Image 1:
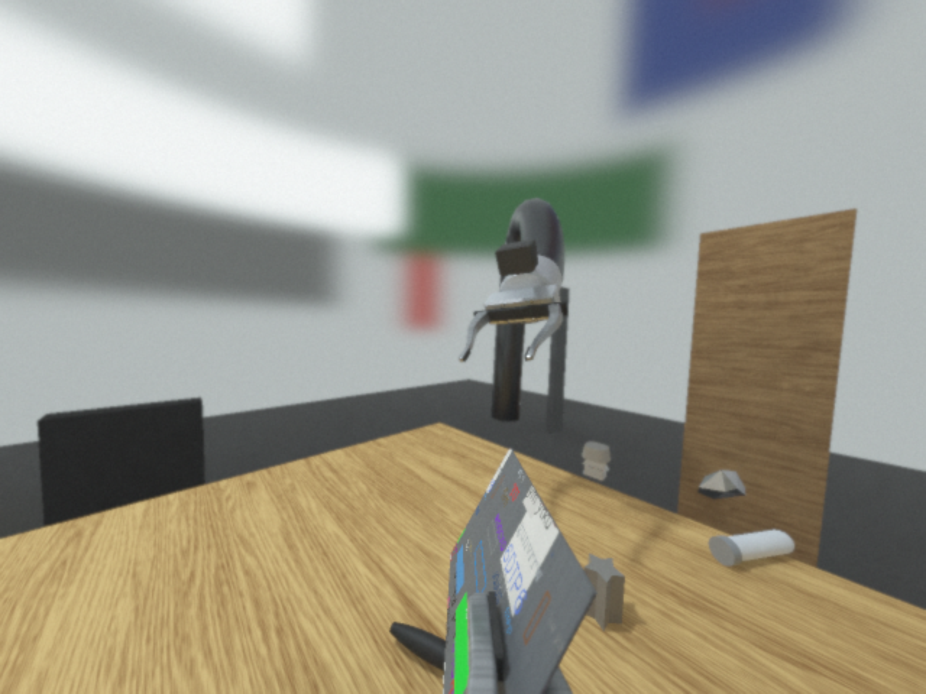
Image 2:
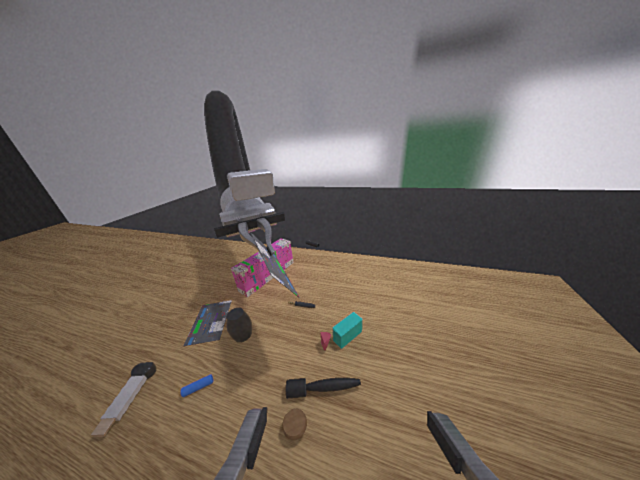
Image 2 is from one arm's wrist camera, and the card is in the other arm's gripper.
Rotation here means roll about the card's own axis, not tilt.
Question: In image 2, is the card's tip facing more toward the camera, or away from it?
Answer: toward
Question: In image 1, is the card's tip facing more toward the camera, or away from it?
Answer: away
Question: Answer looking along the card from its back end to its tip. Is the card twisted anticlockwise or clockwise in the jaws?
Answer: clockwise
